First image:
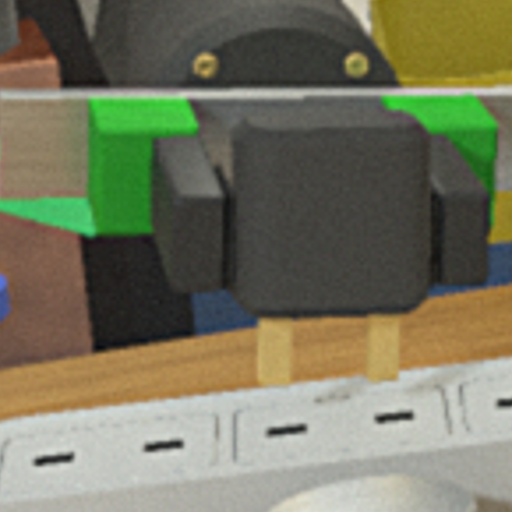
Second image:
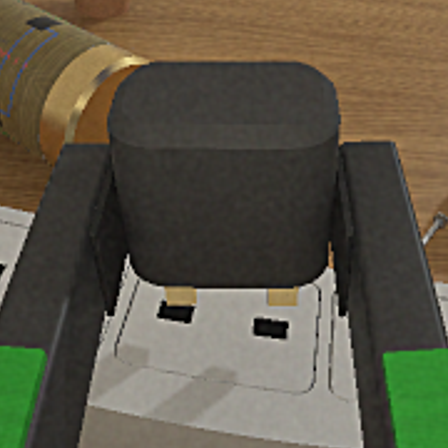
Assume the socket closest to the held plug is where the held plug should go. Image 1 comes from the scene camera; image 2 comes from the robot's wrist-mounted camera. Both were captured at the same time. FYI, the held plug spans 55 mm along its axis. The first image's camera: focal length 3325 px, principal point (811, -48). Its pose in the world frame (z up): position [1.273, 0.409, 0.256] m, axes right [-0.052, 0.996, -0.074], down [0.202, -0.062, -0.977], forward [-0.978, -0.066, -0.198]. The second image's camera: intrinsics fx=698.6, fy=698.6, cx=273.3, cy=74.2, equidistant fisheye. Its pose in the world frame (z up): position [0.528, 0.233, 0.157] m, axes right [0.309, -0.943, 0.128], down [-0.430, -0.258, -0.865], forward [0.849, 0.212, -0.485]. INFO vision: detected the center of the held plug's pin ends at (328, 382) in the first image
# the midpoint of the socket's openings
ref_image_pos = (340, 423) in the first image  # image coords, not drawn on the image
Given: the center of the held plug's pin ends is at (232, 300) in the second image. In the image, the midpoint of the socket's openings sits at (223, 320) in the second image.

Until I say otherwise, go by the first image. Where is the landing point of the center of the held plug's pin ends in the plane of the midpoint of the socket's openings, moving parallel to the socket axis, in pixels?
(333, 422)
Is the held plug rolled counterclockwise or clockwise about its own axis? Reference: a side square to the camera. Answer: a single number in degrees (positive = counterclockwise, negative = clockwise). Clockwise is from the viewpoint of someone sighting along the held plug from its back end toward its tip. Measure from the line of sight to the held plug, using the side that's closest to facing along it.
8
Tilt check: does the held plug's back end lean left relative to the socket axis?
no
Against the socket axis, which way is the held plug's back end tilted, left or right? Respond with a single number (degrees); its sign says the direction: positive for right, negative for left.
7
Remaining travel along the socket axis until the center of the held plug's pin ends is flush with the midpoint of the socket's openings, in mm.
8.7 mm
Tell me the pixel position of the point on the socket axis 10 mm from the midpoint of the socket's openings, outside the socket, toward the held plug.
(335, 377)
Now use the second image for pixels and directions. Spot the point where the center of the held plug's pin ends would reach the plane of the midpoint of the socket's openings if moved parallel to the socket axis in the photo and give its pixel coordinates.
(228, 325)
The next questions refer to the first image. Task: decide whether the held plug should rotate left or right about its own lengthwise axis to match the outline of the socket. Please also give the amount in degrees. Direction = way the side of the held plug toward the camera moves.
left, 7 deg
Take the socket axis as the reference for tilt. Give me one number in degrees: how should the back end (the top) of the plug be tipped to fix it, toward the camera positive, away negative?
+3°
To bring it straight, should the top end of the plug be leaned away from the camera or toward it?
Lean it 3 degrees toward the camera.
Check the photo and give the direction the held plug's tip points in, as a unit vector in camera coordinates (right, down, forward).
[-0.03, 0.99, 0.13]
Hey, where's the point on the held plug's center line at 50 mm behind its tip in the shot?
(331, 142)
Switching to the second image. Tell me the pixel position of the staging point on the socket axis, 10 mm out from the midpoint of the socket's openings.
(226, 291)
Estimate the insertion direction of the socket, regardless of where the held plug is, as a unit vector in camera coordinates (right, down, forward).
[-0.13, 0.87, 0.48]
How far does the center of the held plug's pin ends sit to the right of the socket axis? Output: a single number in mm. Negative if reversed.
1.4
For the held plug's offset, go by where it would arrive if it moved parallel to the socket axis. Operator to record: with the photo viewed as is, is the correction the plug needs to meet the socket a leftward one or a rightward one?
Leftward
